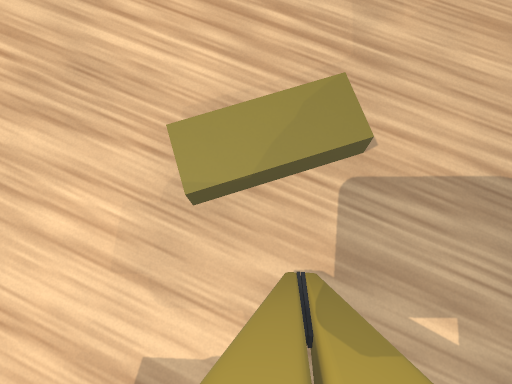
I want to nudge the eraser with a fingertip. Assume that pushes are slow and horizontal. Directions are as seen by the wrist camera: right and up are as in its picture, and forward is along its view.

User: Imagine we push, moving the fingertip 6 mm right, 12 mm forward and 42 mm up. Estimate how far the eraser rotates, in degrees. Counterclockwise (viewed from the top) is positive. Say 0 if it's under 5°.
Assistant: 17

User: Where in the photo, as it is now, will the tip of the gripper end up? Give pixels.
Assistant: (315, 139)

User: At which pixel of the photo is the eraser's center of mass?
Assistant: (268, 139)

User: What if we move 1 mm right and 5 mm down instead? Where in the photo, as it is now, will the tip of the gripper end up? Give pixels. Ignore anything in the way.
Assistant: (303, 294)

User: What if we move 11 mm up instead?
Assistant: (300, 238)

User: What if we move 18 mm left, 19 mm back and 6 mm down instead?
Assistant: (233, 321)

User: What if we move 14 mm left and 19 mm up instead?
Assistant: (252, 212)

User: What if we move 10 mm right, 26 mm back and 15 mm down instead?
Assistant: (361, 373)
